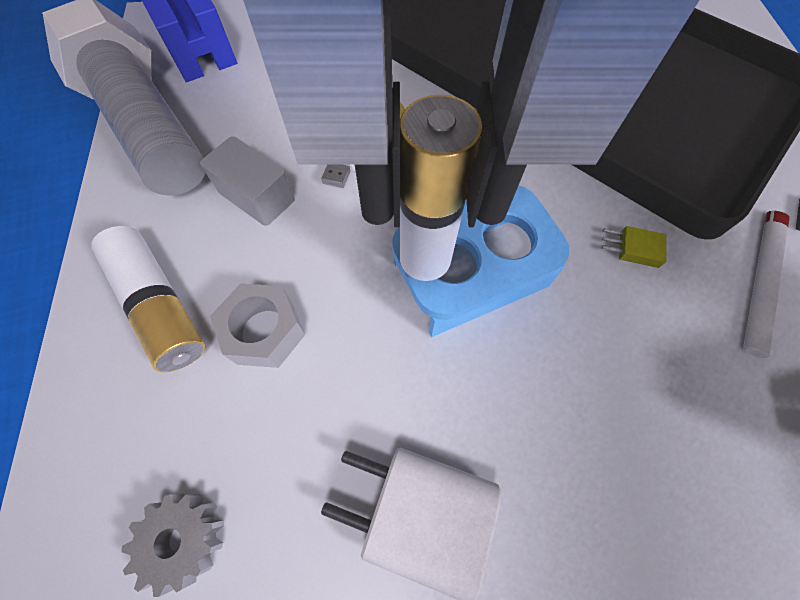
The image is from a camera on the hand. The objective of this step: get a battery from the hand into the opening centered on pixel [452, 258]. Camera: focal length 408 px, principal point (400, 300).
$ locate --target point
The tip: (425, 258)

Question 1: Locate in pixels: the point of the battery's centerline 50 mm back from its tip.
(434, 176)
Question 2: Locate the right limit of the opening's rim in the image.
(479, 262)
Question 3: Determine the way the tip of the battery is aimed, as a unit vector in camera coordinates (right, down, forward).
[0.00, 0.39, 0.92]
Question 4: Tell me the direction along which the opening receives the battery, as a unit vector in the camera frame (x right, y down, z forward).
[0.00, 0.39, 0.92]
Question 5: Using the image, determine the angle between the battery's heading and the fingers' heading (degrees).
0.0 degrees
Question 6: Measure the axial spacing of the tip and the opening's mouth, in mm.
3 mm
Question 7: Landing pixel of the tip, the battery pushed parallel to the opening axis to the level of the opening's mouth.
(424, 261)
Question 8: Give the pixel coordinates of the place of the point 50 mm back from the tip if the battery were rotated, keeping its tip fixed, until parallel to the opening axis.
(434, 176)
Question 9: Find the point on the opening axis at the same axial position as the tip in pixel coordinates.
(453, 254)
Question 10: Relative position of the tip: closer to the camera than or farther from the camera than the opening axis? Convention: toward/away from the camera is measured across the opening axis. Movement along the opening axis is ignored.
Closer
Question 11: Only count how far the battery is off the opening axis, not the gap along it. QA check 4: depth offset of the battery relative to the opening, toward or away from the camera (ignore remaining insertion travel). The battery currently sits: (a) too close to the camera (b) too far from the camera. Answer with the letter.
a
